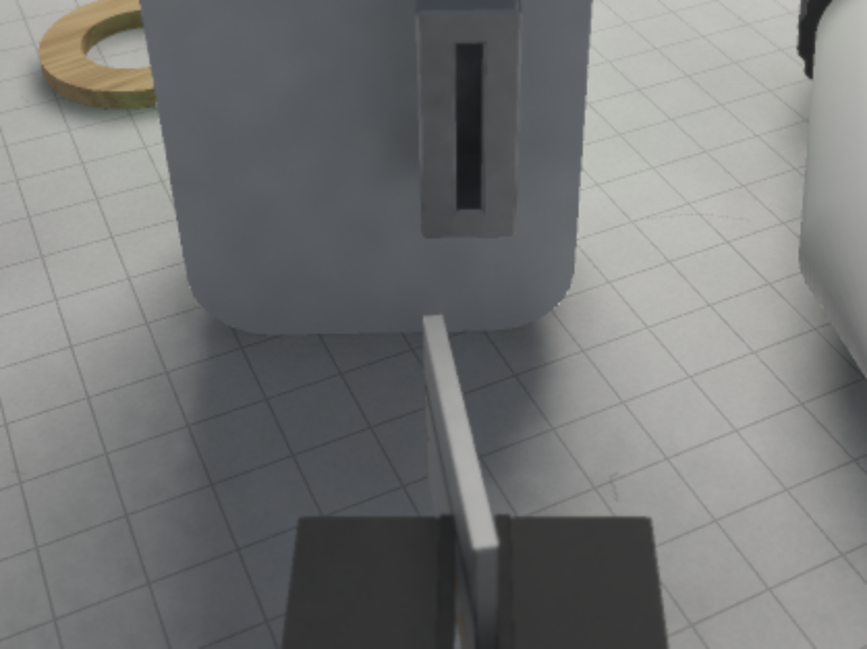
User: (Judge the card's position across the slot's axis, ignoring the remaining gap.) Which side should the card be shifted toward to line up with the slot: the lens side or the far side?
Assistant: the lens side
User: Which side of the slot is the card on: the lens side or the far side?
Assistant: the far side
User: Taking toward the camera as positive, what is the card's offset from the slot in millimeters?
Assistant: -14 mm
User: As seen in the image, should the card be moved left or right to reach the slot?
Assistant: Right
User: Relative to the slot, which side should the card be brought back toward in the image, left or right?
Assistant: Right
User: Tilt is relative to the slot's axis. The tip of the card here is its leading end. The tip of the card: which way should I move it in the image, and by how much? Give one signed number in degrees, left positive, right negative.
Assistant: -8°
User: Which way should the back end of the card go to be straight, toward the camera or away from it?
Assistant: Away from the camera, by 5°.
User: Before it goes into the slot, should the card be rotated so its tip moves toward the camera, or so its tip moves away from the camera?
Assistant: It should be rotated so its tip moves toward the camera.
